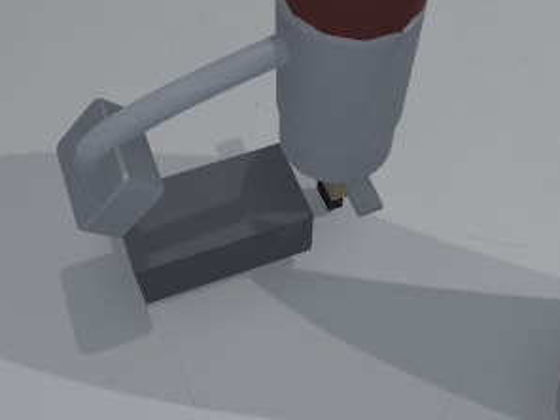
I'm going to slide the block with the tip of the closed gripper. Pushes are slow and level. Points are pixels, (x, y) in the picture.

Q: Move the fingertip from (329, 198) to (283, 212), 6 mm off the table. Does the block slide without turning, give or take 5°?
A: Yes.

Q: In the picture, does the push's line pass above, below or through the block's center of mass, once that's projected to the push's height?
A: Through it

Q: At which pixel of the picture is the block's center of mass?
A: (213, 222)
